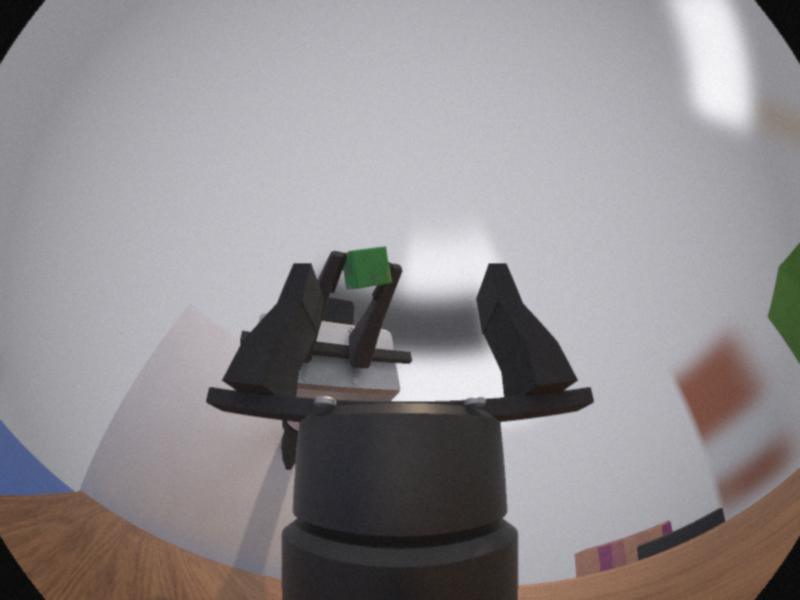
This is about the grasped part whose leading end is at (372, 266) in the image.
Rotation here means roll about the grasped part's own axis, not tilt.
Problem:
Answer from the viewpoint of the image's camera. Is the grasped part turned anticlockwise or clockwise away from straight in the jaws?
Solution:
Anticlockwise
